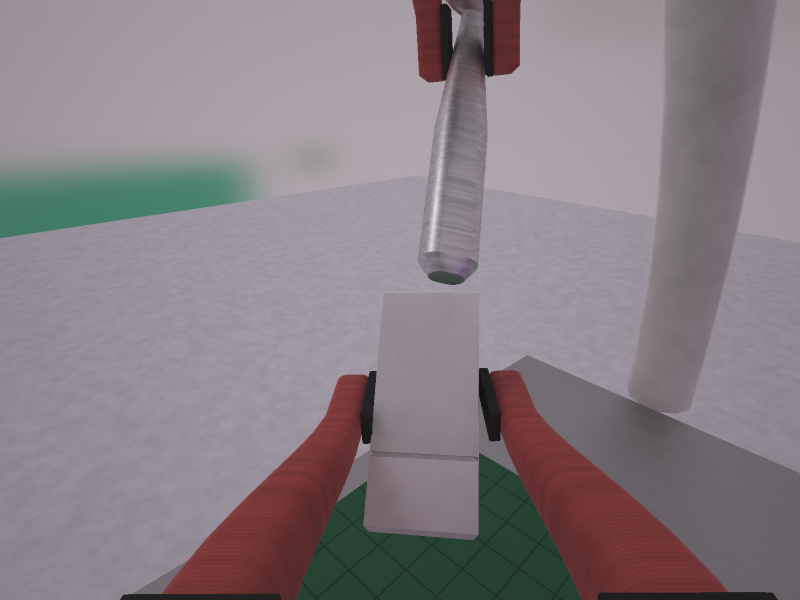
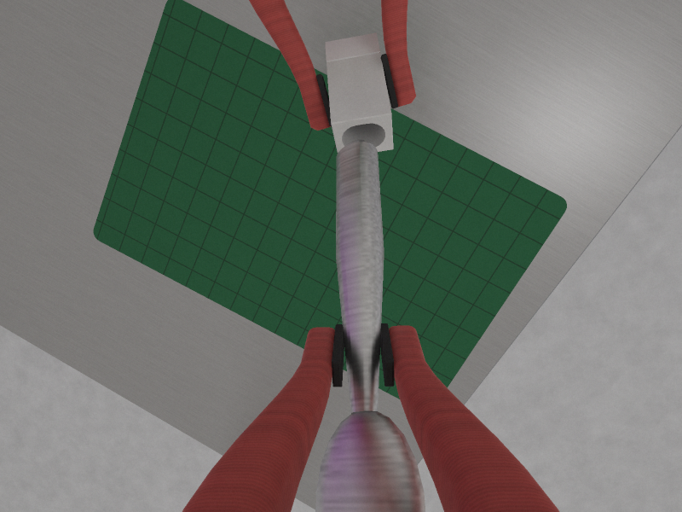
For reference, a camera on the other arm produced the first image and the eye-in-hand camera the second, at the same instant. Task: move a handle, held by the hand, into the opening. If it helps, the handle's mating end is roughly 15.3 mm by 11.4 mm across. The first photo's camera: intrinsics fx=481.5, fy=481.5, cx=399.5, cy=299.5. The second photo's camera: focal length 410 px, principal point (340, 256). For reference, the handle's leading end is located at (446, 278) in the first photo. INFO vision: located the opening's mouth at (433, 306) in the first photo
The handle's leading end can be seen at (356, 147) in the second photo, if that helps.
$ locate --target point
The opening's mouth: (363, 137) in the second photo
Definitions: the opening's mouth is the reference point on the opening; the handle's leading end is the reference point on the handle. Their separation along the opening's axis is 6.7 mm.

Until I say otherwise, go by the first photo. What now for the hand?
Tilt the handle's tail end 3° left, pivoting on its leading end. Twist it 21° clockwise, as seen from its tail end. Shift the handle 2.8 mm left and 2.3 mm away from the camera. Then slide it straight in.
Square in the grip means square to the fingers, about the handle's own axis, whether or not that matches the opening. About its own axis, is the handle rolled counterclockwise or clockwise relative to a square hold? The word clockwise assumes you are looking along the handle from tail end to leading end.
Counterclockwise
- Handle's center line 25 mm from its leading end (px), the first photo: (454, 193)
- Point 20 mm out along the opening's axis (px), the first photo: (436, 236)
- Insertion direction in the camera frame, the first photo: [-0.07, 0.92, -0.39]
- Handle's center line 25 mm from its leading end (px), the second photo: (358, 201)
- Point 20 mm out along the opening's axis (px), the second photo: (368, 177)
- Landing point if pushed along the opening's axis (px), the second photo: (355, 134)
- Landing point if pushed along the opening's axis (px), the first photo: (445, 303)
